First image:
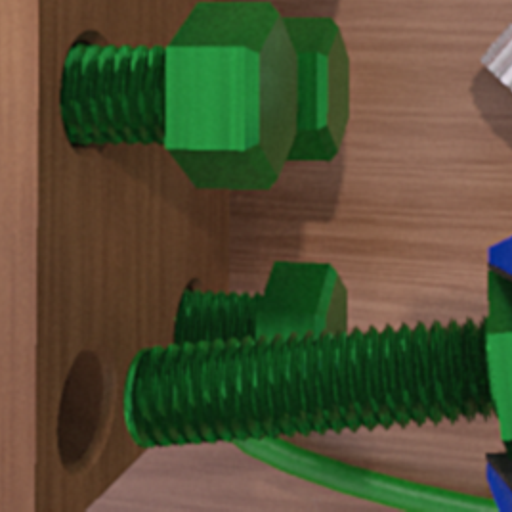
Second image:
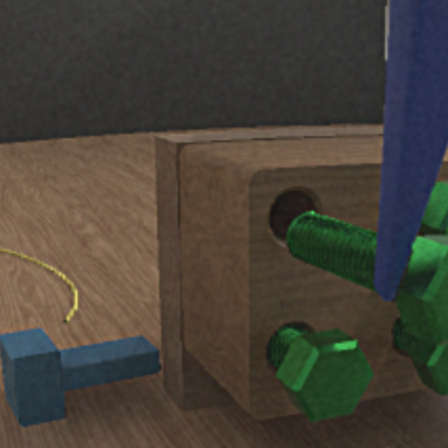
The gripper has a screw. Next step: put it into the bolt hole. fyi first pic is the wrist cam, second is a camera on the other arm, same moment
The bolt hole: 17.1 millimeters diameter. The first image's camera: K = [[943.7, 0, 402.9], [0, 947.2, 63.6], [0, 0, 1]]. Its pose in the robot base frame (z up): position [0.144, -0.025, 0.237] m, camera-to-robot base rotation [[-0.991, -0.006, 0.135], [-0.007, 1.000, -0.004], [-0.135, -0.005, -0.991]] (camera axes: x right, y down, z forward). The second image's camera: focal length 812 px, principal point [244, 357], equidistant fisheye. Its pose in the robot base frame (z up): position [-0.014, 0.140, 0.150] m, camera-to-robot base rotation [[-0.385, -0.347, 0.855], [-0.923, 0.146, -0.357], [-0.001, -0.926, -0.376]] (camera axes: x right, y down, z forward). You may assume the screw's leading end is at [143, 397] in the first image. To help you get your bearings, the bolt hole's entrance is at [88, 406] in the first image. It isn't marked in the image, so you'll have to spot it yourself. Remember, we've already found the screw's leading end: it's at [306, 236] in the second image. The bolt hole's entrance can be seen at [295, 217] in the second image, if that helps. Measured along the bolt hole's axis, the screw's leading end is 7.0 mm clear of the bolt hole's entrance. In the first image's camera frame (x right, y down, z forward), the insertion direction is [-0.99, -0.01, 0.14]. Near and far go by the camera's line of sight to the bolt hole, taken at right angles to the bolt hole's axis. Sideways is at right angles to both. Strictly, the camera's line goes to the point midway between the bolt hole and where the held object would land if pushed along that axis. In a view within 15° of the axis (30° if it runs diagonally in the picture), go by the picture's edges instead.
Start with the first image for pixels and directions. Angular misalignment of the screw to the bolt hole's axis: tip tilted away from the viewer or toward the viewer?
away
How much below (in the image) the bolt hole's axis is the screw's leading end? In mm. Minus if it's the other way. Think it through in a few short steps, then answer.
Tip at [143, 397], bolt hole at [88, 406]
Gap along the axis ≈ 7.0 mm
Pushed straight in, it lands at [102, 394]
Its miss has a component of 12.6 px toward the top of the picture
Scale that way ≈ 6.74 px/mm
Offset = 12.6 / 6.74 = 1.9 mm
Answer: -1.9
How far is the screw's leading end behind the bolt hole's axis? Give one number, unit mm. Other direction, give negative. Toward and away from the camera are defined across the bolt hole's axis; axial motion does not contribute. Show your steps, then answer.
The first image: tip at [143, 397], bolt hole at [88, 406]
The second image: tip at [306, 236], bolt hole at [295, 217]
Let g be the gap along the axis, d the offset away from the first image's camera, and s the offset downward in the first image
s ≈ -1.9 mm
In the first image it looks 8.1 mm out along the axis: 0.91 g + 0.42 d = 8.1
In the second image it looks 4.0 mm across the axis (down is positive): 1.0 d + 0.1 s = 4.0
Solving: g = 7.0 mm, d = 4.2 mm
Answer: 4.2
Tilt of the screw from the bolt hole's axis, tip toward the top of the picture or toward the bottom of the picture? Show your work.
Tip at [143, 397]
50 mm back along its center line: [450, 370]
If it were straight, that would be at [452, 414]
The difference has a component of 43.6 px toward the top of the picture
At about 6.89 px/mm, that's 43.6 / 6.89 = 6.3 mm
Its rear end leans asin(6.3 / 50) = 7° that way, so its tip points toward the bottom of the picture
Answer: down
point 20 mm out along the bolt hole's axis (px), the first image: [211, 413]
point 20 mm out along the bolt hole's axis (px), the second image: [325, 230]
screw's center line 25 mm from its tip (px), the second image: [355, 254]
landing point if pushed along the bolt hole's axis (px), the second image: [296, 231]
